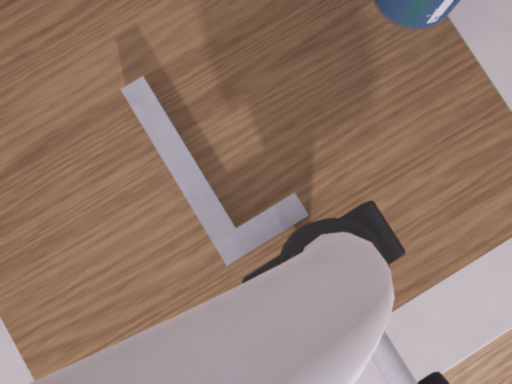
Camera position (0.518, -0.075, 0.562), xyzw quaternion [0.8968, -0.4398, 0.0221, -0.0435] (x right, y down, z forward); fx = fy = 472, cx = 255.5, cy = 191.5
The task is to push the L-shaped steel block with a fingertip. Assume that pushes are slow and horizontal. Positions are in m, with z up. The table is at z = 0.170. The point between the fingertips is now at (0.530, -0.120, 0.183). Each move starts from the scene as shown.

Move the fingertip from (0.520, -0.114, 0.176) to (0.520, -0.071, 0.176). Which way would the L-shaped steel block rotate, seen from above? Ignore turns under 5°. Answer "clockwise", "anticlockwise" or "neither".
neither

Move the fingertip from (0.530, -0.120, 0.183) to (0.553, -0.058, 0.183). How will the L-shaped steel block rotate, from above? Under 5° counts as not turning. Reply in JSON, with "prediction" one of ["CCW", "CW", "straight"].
{"prediction": "CCW"}

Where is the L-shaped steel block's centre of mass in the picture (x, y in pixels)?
(207, 183)
